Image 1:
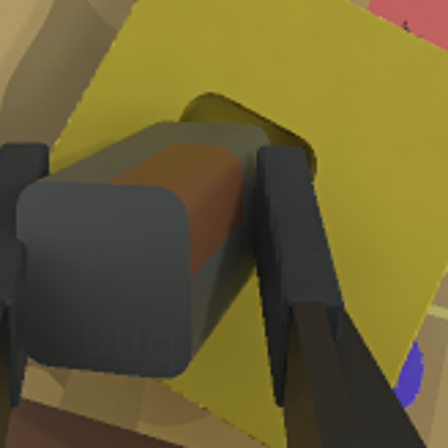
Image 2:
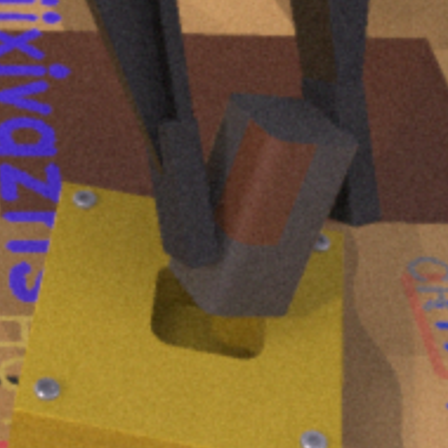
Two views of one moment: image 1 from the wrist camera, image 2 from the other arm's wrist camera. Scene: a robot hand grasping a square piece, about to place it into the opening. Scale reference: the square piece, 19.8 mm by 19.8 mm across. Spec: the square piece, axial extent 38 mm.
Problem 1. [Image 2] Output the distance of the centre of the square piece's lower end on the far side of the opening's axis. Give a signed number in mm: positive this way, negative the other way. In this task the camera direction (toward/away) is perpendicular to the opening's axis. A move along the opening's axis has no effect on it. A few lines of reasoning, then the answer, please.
Tip at [226, 287], opening at [209, 310]
Gap along the axis ≈ 4.8 mm
Pushed straight in, it lands at [222, 303]
Its miss has a component of 9.6 px to the far side
Scale that way ≈ 3.62 px/mm
Offset = 9.6 / 3.62 = 2.7 mm
Answer: 2.7

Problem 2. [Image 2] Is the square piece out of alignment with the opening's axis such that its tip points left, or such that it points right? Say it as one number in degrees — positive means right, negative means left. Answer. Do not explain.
-5

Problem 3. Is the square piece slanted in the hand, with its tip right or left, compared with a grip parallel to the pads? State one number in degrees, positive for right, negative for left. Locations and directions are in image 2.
-20

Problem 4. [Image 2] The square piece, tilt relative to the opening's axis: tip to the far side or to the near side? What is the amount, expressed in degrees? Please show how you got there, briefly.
If it were straight, the square piece would be seen about 44° from end-on
It's seen about 63° from end-on
Its tail end leans 63 - 44 = 19° to the far side, so its tip points to the near side
Answer: Near side, 19°

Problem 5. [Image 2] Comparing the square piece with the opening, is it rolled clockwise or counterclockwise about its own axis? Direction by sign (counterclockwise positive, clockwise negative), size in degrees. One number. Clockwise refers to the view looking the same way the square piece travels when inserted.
28

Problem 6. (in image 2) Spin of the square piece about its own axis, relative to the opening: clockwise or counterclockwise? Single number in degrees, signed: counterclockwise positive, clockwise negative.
28

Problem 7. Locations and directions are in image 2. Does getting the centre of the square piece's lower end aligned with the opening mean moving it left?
Yes

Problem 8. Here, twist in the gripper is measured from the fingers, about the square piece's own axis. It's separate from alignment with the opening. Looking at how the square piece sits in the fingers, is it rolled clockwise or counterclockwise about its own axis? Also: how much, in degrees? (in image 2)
Counterclockwise, 3°

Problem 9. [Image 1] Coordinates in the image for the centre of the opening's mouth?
[228, 182]

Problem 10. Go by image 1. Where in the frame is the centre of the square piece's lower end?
[206, 189]

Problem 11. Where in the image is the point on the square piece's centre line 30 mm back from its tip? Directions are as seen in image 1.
[130, 253]

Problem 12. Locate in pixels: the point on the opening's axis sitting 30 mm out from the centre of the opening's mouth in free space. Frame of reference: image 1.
[224, 188]

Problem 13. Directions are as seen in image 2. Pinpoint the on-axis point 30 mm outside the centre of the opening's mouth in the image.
[239, 203]

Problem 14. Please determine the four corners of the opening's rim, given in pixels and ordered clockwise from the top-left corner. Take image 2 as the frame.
[158, 259], [268, 280], [263, 363], [147, 341]

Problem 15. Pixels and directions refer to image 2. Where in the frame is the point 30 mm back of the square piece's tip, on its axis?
[278, 157]

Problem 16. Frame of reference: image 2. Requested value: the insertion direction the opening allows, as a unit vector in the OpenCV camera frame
[-0.05, 0.71, 0.70]

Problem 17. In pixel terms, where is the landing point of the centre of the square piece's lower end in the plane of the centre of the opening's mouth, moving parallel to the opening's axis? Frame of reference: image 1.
[207, 188]

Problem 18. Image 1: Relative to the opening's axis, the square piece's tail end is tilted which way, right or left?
Left

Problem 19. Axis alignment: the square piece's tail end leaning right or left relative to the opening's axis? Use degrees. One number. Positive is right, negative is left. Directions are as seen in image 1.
-14
